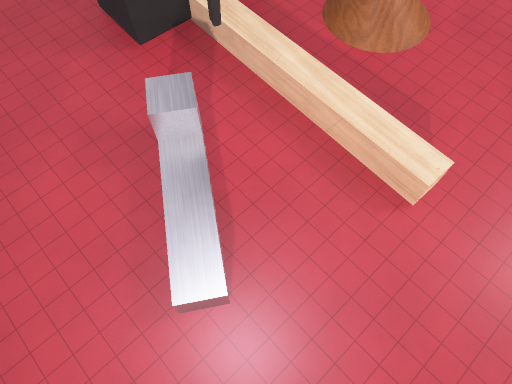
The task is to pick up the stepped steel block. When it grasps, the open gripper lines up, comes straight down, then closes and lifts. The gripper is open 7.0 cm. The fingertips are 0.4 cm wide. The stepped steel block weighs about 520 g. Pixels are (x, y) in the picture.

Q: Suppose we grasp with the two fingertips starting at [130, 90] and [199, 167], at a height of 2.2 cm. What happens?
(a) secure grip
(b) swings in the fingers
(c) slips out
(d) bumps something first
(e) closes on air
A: c
